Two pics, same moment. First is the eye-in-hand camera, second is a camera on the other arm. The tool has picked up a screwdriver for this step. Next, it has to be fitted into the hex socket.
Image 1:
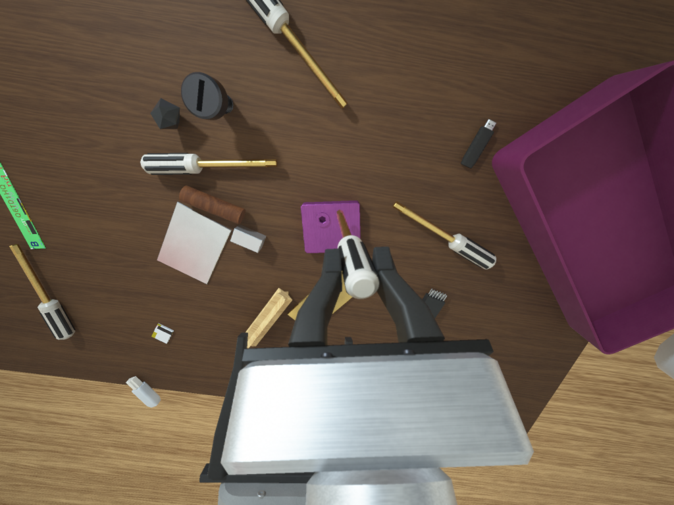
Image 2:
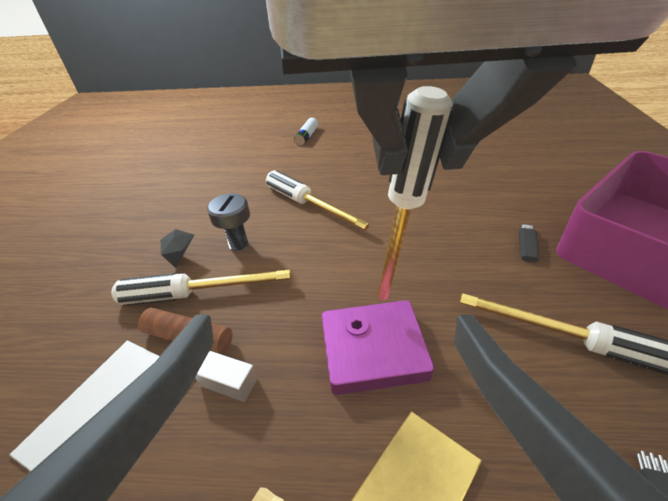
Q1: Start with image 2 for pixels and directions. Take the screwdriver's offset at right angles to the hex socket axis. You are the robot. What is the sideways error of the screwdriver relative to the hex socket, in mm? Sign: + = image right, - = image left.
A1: +15.3 mm
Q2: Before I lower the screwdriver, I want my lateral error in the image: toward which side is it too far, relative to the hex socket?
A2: The right.
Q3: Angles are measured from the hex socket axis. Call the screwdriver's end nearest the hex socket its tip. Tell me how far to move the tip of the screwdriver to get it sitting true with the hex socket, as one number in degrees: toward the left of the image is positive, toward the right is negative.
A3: -7°
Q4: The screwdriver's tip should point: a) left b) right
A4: b
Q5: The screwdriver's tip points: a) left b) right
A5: a
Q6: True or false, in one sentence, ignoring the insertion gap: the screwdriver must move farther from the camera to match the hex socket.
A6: False, it must not move farther from the camera.
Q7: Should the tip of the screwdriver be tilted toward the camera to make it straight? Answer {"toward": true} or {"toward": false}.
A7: {"toward": true}
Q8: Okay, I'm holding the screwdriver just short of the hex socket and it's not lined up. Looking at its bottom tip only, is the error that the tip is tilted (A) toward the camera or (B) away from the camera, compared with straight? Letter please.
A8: B
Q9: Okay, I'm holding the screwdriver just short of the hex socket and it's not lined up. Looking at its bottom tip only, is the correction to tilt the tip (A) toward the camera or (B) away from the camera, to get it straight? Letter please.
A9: A
